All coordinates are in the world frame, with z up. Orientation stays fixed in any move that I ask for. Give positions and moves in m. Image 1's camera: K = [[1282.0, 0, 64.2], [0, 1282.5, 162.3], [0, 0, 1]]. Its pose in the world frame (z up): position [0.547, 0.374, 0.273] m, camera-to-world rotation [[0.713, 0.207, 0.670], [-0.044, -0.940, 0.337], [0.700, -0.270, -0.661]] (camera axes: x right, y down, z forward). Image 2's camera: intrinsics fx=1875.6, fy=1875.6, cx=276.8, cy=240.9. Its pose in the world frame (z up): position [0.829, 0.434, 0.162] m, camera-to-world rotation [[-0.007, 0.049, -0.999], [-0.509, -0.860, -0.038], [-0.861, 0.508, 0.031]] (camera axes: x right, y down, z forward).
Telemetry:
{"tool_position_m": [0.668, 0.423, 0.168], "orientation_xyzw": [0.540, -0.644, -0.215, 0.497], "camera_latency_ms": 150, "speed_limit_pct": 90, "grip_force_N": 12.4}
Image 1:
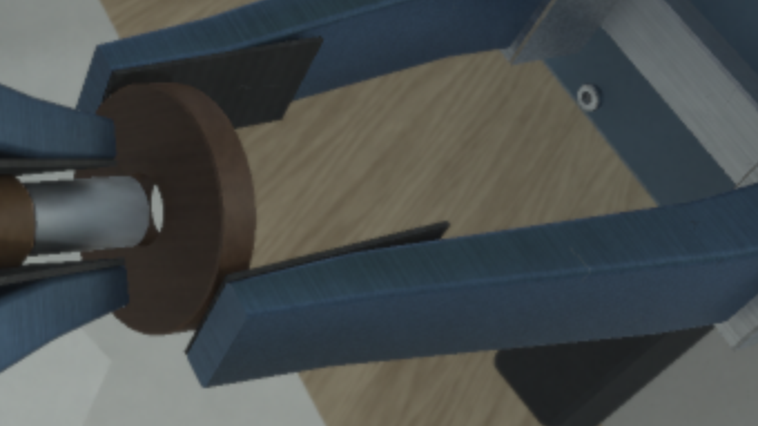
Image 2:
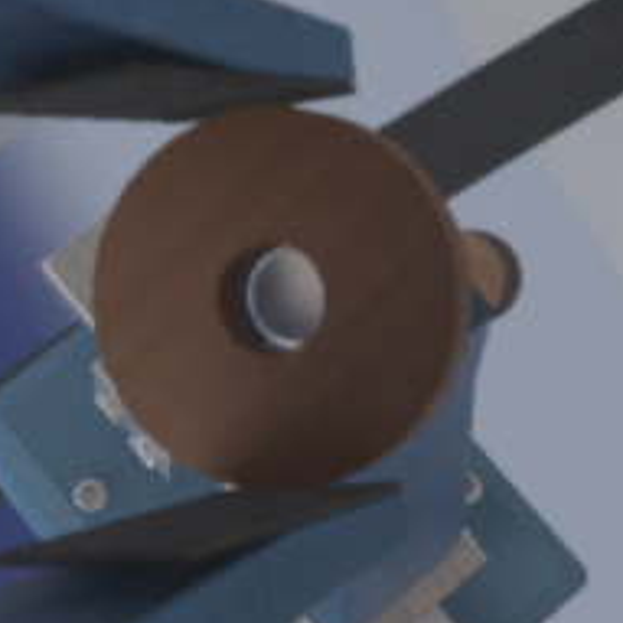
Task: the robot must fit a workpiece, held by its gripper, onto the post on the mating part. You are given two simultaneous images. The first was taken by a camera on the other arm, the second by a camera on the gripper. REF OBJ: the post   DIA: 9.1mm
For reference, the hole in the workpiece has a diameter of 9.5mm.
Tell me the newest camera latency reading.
150 ms

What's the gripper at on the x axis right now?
0.668

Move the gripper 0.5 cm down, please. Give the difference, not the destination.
[0.000, 0.000, -0.005]
